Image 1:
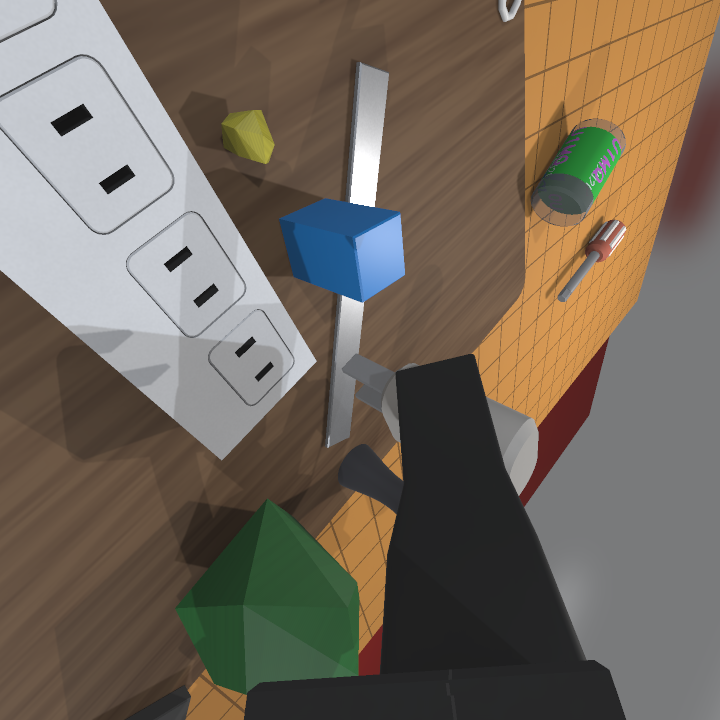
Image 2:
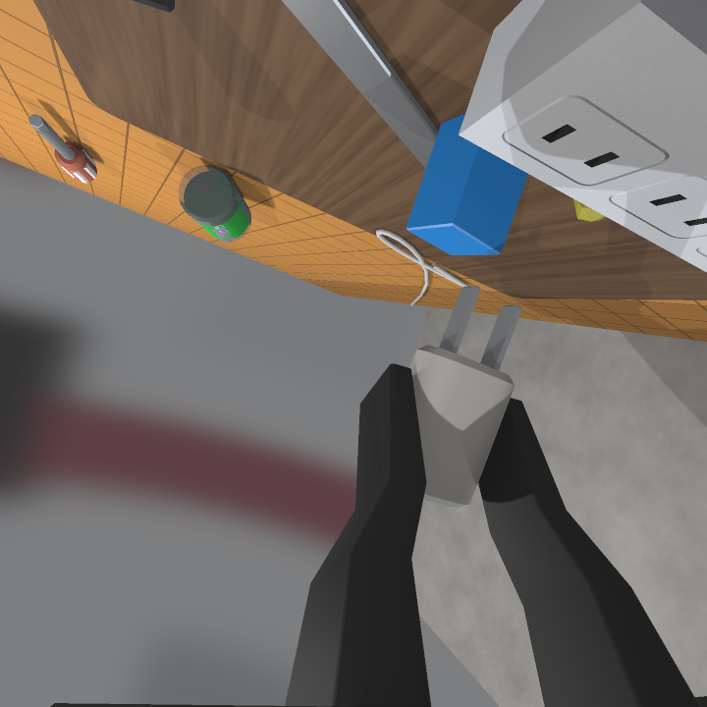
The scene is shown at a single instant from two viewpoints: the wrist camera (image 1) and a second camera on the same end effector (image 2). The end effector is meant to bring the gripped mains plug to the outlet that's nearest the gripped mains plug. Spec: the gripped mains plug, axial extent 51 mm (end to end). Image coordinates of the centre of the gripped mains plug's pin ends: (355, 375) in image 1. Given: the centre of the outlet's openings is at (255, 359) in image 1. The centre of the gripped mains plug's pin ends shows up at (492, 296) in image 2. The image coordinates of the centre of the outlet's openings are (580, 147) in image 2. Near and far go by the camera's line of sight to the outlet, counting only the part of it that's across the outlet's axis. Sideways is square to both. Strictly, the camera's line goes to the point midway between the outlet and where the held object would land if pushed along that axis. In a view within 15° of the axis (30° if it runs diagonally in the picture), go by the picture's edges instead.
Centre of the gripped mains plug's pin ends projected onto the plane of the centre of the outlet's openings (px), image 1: (282, 337)
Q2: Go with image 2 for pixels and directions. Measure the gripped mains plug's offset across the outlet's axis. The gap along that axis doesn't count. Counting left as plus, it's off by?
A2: 7.8 mm
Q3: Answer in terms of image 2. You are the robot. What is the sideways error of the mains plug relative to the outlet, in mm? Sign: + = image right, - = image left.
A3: -7.8 mm
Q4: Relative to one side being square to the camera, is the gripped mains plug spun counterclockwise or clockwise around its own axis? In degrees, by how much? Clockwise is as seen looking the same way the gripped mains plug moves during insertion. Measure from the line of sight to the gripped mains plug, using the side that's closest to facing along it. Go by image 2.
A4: 32 degrees clockwise
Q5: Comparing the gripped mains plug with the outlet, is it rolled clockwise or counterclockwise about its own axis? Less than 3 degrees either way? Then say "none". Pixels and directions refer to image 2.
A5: none
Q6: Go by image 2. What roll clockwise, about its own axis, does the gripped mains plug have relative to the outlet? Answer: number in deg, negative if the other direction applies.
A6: 0
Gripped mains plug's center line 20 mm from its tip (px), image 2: (463, 372)
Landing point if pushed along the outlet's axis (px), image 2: (538, 162)
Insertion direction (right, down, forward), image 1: [-0.71, -0.35, 0.61]
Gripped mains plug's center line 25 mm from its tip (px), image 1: (426, 414)
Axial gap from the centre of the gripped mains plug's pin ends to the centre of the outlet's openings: 34.8 mm
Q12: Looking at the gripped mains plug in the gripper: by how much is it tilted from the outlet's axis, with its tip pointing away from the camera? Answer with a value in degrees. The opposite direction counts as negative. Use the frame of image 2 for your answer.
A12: 1
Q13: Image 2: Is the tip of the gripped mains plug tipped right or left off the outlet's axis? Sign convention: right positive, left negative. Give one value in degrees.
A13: 2
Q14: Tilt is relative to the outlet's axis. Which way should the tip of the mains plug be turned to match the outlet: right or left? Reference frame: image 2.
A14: Left
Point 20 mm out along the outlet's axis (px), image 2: (550, 233)
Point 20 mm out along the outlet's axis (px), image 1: (293, 383)
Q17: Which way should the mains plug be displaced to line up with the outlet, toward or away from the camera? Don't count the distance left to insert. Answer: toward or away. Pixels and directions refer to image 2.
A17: toward
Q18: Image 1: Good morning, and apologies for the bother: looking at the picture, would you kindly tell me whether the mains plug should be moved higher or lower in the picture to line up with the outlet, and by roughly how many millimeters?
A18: Lower, by 10.8 mm
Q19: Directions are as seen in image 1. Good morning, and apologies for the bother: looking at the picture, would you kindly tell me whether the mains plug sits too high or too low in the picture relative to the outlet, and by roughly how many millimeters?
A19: Too high, by 10.8 mm
